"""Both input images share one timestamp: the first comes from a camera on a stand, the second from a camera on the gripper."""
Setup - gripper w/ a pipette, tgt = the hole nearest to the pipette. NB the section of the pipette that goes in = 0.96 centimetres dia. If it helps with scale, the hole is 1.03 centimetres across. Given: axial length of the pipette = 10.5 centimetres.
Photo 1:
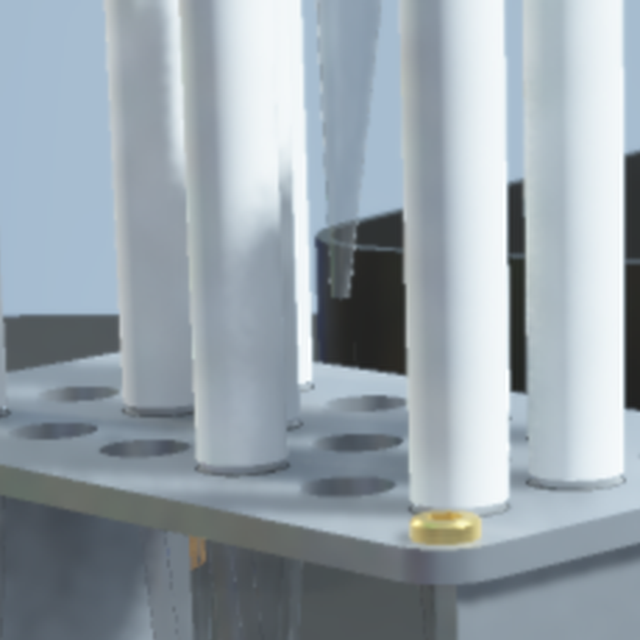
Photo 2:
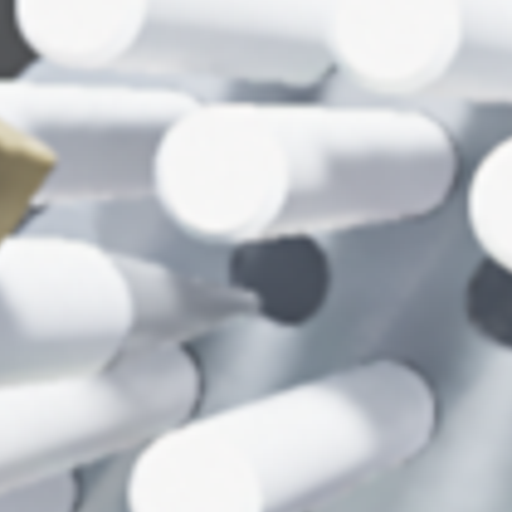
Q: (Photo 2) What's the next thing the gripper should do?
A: Swing the pipette's rear end 3° down in the image and 3° farther from the camera, pivoting on its tip. Move the pipette 1.9 mm up in the image and 1.9 mm farther from the camera. Then slide it straight in.

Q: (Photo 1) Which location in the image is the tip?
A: [340, 296]

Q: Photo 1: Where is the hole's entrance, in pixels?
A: [357, 442]

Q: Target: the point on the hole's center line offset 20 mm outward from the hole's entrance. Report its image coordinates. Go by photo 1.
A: [352, 260]

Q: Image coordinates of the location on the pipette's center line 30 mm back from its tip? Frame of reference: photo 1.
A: [348, 13]

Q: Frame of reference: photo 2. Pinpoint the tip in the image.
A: [249, 303]

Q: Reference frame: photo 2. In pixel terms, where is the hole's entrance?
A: [279, 276]

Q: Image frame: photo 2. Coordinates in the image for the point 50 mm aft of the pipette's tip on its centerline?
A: [56, 312]

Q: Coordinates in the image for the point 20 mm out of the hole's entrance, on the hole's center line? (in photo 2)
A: [213, 289]

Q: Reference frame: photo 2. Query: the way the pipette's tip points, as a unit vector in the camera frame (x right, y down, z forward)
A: [0.19, 0.03, 0.98]

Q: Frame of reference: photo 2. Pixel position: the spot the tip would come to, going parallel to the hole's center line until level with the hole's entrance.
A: [301, 292]

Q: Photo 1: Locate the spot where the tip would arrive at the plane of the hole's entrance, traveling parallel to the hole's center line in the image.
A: [344, 447]

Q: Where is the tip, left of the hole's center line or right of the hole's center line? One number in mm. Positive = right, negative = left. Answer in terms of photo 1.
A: -1.4

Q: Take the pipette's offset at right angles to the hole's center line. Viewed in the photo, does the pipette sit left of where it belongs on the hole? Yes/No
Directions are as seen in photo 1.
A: Yes
